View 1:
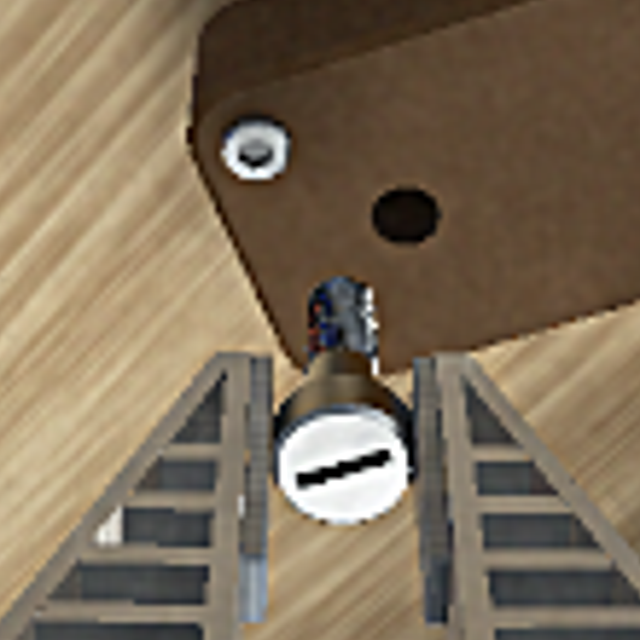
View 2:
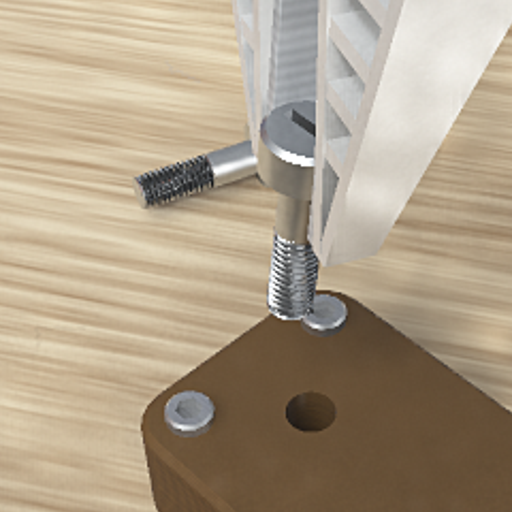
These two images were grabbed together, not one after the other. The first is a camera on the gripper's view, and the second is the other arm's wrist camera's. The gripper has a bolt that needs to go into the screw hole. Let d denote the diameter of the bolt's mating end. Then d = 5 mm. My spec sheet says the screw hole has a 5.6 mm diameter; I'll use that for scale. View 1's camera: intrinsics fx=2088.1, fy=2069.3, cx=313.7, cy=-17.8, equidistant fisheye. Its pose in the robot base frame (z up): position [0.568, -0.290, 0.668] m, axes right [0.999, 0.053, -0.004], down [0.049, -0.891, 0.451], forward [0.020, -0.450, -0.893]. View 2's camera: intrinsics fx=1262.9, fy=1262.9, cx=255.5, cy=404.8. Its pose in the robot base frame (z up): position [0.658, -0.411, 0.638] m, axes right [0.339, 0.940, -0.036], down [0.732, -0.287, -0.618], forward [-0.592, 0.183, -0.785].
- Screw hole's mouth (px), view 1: (405, 216)
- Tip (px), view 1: (340, 304)
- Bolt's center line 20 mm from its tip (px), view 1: (343, 449)
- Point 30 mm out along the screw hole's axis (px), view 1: (420, 457)
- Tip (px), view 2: (289, 305)
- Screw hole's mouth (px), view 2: (310, 411)
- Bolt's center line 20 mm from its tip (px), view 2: (309, 150)
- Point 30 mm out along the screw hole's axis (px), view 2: (310, 207)
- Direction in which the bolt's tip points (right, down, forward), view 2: [-0.07, 0.65, 0.76]
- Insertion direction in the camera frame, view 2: [0.04, 0.62, 0.79]
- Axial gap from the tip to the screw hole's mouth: 12 mm
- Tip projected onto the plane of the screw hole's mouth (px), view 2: (291, 378)
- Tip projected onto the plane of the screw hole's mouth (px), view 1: (339, 216)
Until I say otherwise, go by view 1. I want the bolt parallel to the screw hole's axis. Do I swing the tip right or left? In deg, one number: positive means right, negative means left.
0
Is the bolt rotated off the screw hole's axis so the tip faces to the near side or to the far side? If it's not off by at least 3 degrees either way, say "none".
Far side
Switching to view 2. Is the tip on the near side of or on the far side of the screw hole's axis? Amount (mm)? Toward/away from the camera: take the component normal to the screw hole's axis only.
Far side, 5 mm
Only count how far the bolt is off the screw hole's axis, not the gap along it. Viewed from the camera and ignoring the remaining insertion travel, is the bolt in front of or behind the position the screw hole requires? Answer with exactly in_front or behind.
behind
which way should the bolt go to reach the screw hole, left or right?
right
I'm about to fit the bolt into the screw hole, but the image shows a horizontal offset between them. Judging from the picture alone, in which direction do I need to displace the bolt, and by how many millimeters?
Right, 2 mm.
